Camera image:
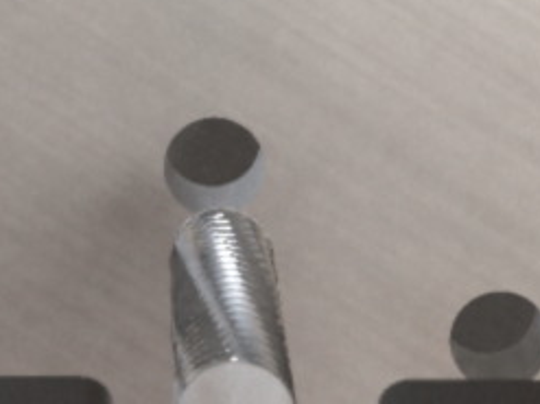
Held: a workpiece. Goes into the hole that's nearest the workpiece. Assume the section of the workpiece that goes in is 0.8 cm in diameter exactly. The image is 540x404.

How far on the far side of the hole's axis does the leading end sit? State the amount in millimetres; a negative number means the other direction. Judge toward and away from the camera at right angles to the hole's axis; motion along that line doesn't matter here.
0
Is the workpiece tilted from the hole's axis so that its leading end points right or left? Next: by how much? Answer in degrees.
0.0°
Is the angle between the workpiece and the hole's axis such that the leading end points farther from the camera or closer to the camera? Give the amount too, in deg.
0.0°
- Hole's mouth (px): (214, 167)
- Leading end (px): (221, 256)
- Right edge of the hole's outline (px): (265, 163)
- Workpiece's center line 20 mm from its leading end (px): (231, 366)
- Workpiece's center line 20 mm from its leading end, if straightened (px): (230, 366)
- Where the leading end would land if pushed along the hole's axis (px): (213, 163)
